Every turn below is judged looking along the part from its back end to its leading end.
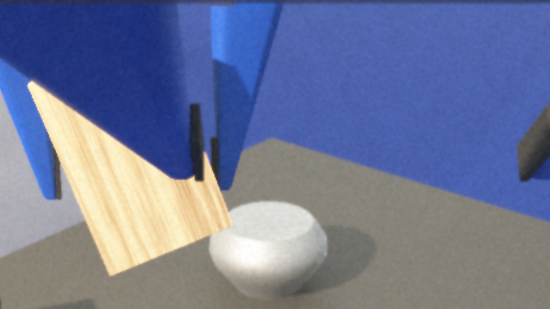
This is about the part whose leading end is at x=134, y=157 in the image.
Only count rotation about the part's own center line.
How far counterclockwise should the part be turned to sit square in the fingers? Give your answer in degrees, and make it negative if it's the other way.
19
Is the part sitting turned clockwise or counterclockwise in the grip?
Clockwise
